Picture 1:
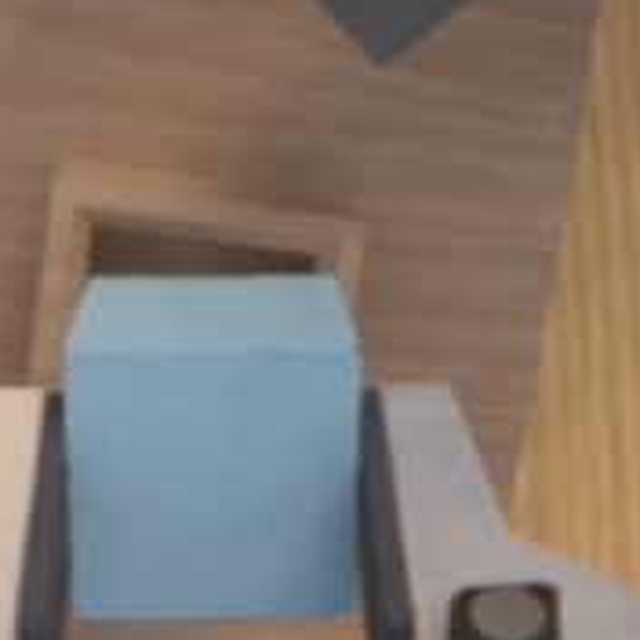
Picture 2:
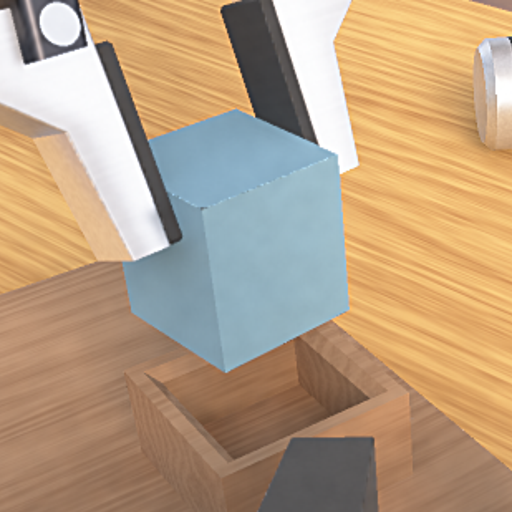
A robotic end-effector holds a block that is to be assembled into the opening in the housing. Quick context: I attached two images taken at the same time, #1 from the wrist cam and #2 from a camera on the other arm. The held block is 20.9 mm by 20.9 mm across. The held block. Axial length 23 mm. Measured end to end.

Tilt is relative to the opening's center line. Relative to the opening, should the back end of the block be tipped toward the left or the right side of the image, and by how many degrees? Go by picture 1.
Toward the right side, 2 degrees

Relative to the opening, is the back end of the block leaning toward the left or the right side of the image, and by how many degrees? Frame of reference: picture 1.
Toward the left side, 2 degrees

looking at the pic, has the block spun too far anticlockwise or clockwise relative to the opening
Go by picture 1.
anticlockwise

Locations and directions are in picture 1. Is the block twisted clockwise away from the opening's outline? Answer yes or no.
No

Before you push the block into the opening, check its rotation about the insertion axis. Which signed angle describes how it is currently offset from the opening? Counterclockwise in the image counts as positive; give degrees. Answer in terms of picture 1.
+9°

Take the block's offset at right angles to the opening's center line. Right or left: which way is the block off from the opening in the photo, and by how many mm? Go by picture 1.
Right, 2.0 mm

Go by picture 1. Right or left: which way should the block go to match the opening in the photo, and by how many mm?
Left, 2.0 mm

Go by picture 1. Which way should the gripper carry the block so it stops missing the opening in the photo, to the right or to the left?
It should carry it to the left.
